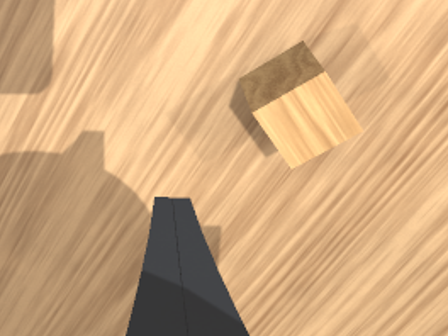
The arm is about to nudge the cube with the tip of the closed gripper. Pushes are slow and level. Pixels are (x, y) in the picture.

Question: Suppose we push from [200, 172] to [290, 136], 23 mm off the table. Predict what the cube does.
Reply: It slides, and turns counterclockwise by about 15° (seen from above).
